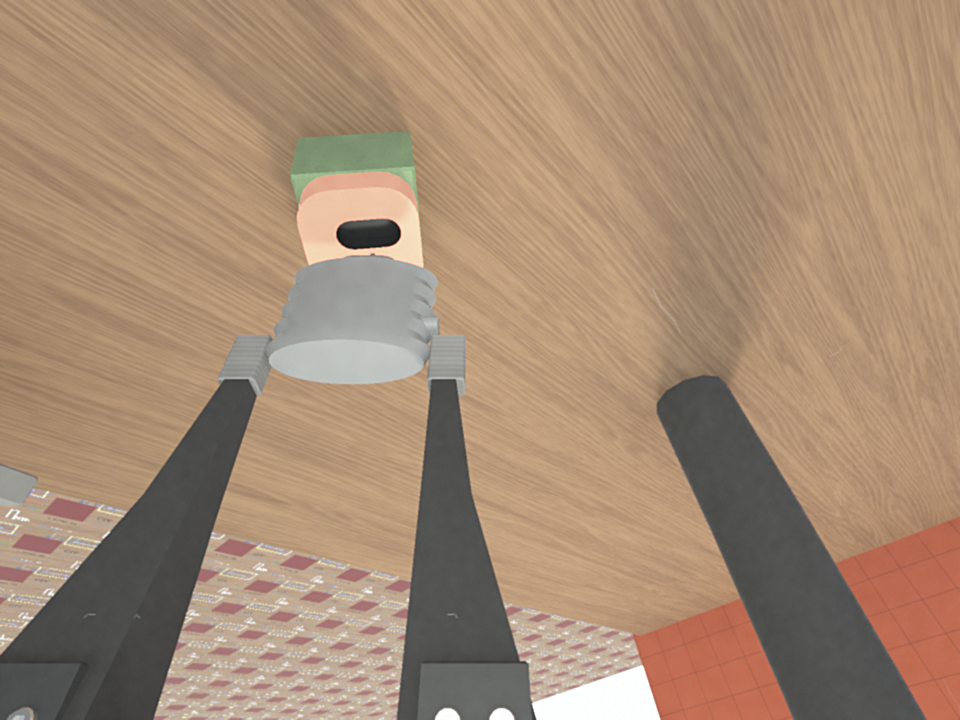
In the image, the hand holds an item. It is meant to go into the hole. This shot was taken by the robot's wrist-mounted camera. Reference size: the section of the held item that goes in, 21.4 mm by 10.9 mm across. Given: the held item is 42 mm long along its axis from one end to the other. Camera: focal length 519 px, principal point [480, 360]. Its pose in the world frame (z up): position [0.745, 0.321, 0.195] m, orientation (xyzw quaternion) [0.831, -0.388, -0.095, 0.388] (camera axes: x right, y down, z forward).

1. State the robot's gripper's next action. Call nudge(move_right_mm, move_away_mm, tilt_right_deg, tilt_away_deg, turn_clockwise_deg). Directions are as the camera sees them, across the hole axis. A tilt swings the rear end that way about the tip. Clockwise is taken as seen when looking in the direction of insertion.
nudge(-0.2, -4.9, 8, -1, 0)
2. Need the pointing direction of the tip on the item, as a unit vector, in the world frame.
[0.10, -0.10, -0.99]
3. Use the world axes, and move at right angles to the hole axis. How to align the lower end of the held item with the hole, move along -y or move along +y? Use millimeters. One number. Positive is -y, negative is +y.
-2.9
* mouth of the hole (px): [368, 234]
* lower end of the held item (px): [369, 268]
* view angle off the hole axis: 33°
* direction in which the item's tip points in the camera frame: [0.00, -0.73, 0.69]
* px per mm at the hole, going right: 3.0
